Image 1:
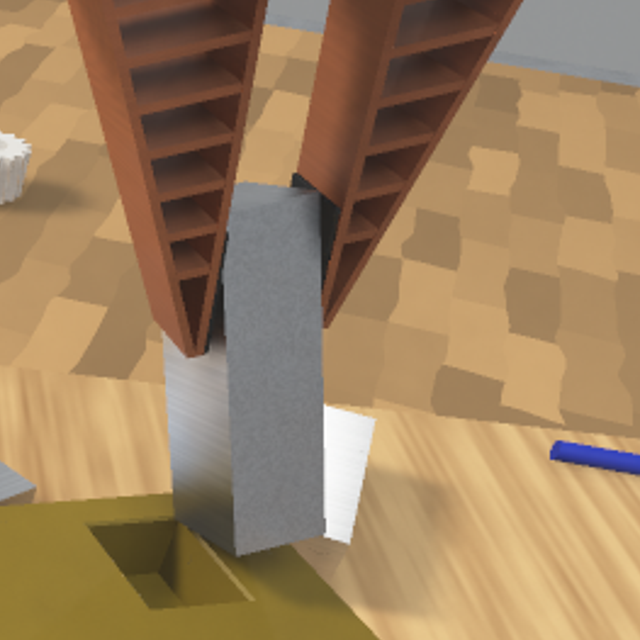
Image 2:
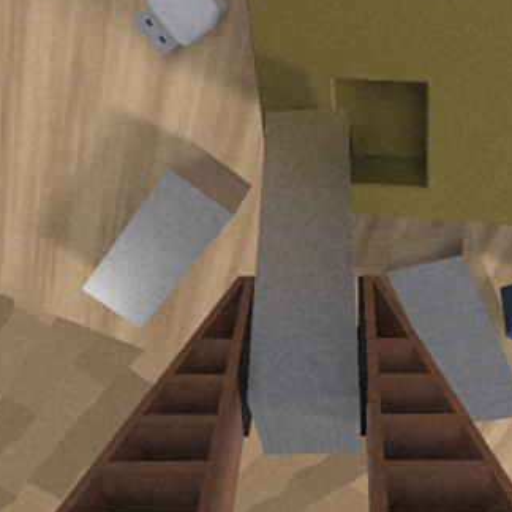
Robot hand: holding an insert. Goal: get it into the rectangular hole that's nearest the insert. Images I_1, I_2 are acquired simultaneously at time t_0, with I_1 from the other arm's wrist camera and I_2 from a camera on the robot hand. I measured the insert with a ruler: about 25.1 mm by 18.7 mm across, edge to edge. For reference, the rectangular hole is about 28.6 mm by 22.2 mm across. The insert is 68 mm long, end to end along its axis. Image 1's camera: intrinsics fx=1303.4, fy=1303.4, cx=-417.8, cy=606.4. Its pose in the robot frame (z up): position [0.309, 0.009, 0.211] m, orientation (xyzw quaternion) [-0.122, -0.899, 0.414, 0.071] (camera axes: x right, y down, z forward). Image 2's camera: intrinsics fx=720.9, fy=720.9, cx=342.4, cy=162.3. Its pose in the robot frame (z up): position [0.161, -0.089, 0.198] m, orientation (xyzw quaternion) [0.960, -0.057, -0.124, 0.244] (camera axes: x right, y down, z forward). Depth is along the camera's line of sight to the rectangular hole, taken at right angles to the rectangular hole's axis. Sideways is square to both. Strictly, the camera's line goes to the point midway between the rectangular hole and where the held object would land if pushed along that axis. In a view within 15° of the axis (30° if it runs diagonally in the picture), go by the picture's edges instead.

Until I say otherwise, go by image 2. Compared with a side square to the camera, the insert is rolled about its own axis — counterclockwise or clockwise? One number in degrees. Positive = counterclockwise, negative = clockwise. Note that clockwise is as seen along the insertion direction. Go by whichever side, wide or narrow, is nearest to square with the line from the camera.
+4

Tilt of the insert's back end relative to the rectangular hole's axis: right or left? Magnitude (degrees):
19 degrees right

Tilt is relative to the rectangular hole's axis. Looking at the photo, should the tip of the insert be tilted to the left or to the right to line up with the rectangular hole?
To the right.

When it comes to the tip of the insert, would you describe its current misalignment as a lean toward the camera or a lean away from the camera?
Toward

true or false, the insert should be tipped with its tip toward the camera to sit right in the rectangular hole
false

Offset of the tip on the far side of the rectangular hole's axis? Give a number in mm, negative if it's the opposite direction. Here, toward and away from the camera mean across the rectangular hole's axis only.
+6.9

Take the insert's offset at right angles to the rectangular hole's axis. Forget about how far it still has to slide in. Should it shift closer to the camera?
Yes

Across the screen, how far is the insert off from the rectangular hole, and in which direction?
14.4 mm to the left

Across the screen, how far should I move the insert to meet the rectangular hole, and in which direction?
14.4 mm to the right
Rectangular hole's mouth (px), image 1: (166, 560)
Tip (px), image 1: (246, 526)
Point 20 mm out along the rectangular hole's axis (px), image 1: (198, 483)
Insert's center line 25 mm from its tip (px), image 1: (241, 413)
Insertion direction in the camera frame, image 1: [-0.03, 0.76, 0.65]
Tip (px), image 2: (310, 147)
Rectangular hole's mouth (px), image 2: (380, 135)
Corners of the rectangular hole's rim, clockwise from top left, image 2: (333, 80), (426, 83), (426, 188), (340, 183)
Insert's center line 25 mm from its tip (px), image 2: (310, 231)
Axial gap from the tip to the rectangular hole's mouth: 7.3 mm
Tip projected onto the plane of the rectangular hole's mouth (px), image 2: (317, 133)
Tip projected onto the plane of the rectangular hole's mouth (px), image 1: (234, 553)
